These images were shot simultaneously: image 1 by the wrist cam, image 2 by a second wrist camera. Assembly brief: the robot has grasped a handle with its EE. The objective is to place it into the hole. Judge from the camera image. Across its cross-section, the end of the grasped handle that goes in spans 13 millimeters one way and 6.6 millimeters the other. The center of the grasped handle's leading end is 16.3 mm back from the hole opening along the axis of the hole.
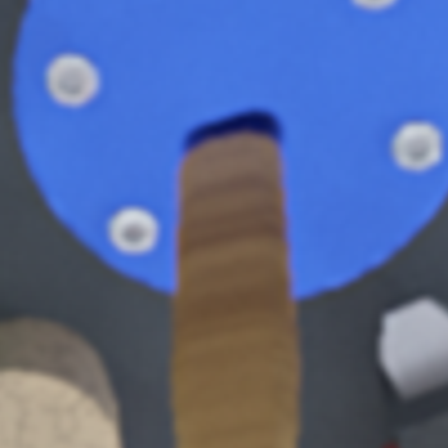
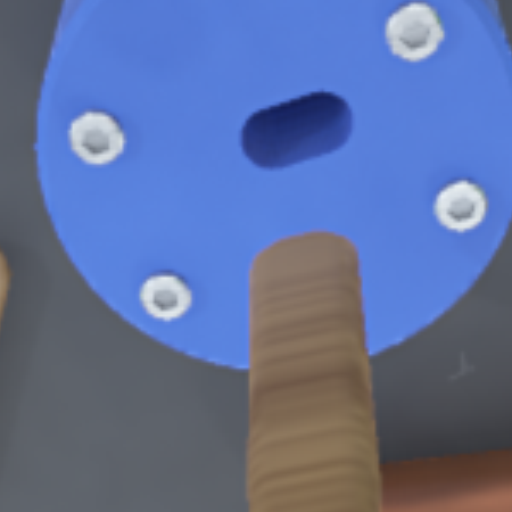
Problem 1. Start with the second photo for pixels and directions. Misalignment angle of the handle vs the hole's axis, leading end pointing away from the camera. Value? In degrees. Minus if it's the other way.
0
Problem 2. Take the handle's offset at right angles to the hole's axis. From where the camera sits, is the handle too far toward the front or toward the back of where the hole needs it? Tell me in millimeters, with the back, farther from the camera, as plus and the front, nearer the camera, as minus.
+7.1 mm
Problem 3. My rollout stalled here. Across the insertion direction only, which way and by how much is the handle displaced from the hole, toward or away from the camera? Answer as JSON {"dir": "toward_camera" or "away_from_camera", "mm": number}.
{"dir": "away_from_camera", "mm": 7.1}
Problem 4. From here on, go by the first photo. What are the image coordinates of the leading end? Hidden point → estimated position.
[230, 151]
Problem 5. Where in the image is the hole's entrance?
[232, 143]
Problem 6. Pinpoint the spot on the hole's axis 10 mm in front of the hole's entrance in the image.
[233, 179]
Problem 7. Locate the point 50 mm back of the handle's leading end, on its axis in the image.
[235, 390]
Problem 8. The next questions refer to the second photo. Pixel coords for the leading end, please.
[303, 248]
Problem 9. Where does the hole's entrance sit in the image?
[296, 131]
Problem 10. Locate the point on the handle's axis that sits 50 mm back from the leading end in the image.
[314, 509]
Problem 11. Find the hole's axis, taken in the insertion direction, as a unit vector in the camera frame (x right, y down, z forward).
[-0.01, -0.69, 0.72]
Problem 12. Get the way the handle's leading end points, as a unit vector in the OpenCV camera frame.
[-0.01, -0.69, 0.72]
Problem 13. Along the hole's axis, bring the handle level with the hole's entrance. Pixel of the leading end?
[300, 184]
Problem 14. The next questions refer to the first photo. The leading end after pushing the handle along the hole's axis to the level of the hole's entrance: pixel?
[228, 93]
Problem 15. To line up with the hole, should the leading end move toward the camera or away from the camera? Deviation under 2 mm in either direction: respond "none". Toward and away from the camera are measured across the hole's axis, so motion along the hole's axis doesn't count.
away
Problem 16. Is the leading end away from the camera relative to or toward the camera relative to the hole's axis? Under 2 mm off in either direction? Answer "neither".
toward
